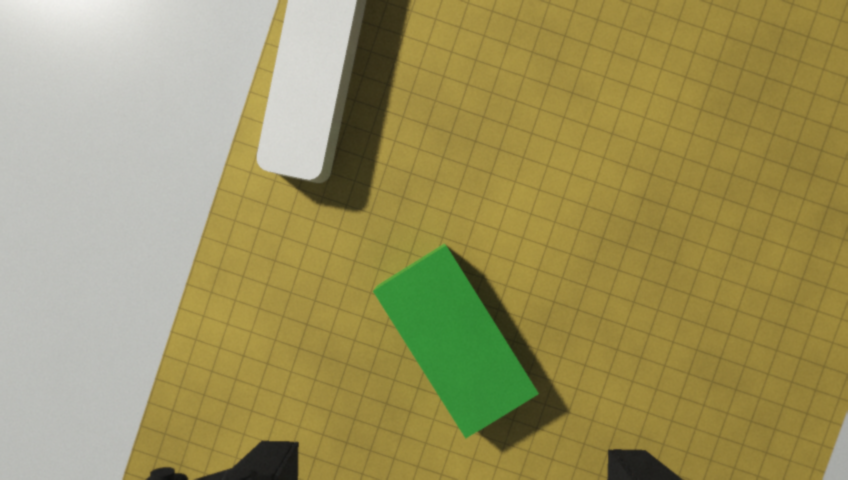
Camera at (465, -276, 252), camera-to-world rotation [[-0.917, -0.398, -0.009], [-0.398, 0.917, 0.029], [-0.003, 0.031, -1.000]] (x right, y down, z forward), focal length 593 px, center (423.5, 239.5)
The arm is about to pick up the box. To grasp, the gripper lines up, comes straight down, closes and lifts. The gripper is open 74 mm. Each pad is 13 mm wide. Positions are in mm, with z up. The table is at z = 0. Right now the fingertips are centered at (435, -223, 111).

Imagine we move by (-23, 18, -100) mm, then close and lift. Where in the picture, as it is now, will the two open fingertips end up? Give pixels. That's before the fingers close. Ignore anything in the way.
(385, 428) and (565, 432)

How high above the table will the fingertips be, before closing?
11 mm

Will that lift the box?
No.
